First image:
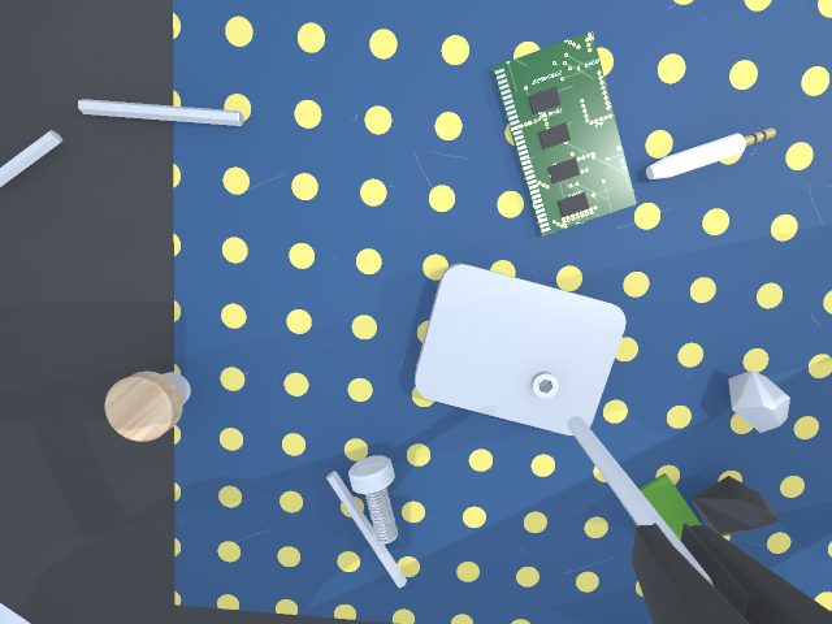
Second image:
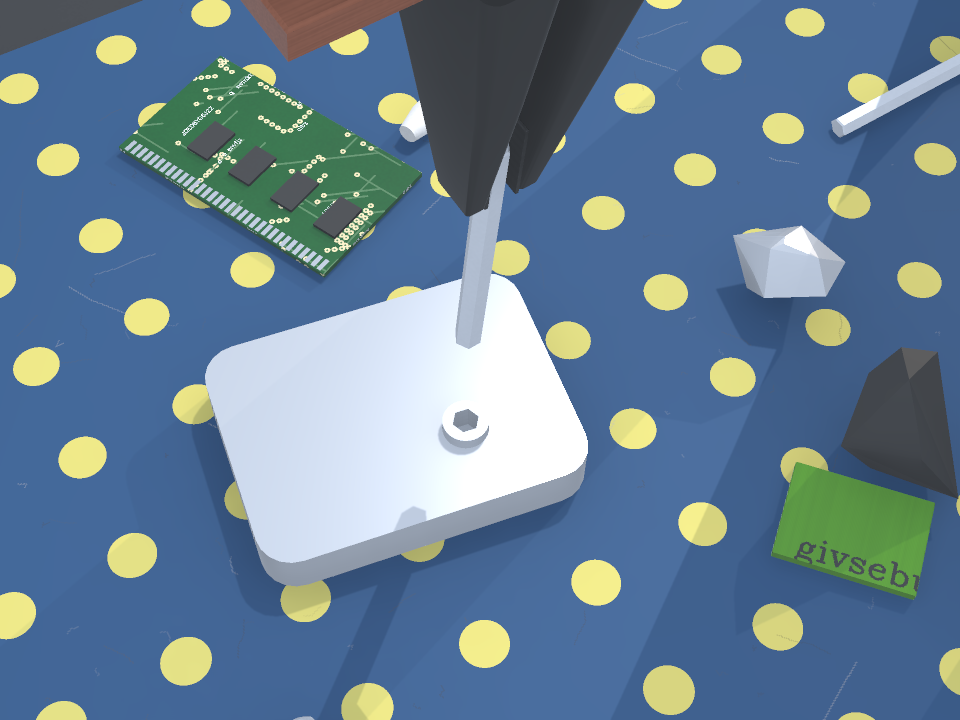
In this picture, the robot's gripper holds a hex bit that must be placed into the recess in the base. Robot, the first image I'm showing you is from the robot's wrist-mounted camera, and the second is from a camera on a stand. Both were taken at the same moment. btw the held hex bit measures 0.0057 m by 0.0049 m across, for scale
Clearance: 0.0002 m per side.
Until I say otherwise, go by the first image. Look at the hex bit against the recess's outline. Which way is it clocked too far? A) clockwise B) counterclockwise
B

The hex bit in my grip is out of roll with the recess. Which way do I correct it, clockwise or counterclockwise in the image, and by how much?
Clockwise, by 14°.

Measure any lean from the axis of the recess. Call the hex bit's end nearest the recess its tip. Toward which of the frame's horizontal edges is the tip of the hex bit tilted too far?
Toward the top edge

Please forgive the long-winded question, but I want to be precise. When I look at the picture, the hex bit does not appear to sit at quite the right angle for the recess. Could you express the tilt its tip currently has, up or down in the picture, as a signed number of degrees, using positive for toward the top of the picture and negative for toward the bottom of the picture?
+5°

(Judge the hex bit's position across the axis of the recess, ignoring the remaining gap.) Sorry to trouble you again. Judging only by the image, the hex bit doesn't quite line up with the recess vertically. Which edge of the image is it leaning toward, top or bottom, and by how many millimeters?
Bottom, 1 mm

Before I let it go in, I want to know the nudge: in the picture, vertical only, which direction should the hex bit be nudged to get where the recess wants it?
Up
